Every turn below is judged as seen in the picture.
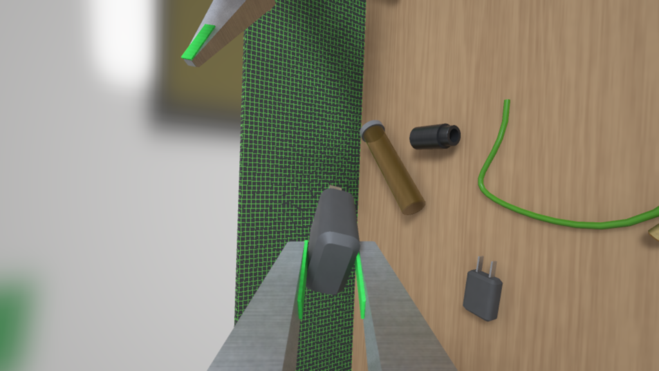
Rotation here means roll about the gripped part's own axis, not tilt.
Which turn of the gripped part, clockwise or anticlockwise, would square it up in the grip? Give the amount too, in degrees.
Anticlockwise, 16°
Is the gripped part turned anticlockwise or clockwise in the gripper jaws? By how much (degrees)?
Clockwise, 16°
